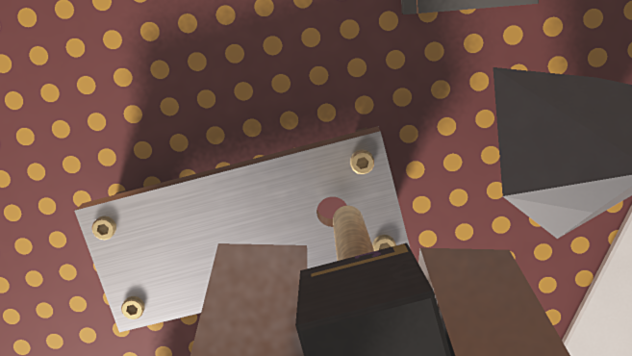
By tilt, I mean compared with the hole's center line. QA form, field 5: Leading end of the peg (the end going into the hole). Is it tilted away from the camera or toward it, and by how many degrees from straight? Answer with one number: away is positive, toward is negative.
9°

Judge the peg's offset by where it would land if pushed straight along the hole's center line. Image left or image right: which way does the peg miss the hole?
Image right

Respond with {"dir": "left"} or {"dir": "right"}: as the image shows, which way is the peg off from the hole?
{"dir": "right"}

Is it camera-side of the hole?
Yes.

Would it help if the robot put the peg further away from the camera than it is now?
Yes
